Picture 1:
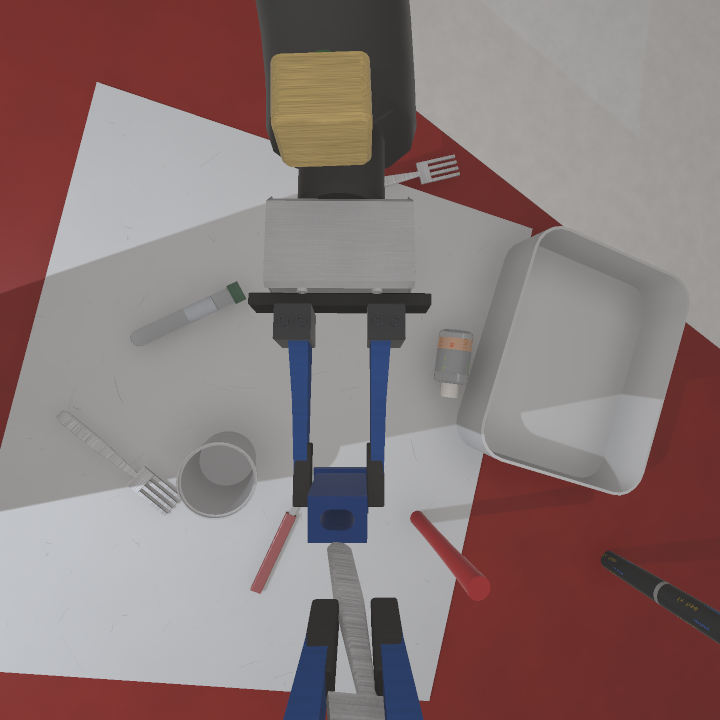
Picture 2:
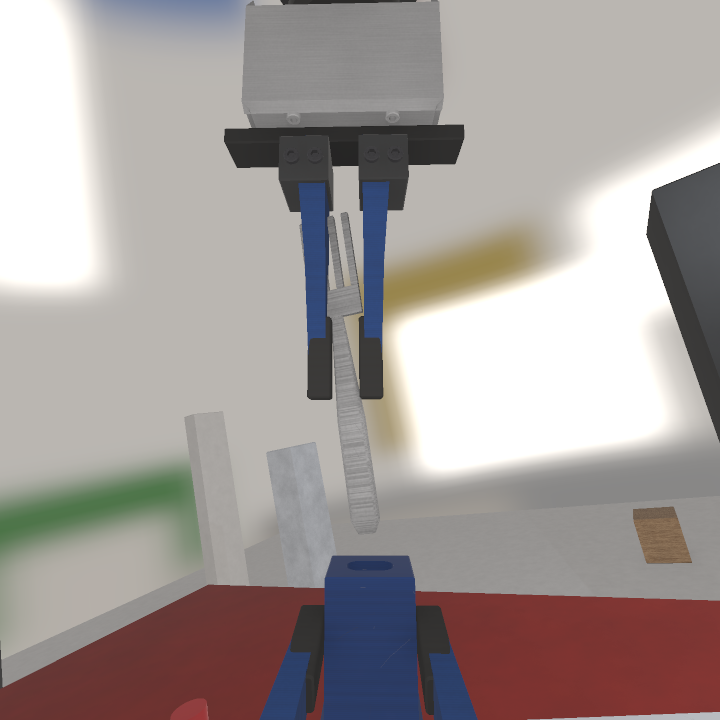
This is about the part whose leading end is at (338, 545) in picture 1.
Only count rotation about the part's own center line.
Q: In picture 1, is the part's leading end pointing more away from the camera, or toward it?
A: away
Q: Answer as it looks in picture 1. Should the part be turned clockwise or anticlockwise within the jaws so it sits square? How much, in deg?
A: anticlockwise, 14 degrees
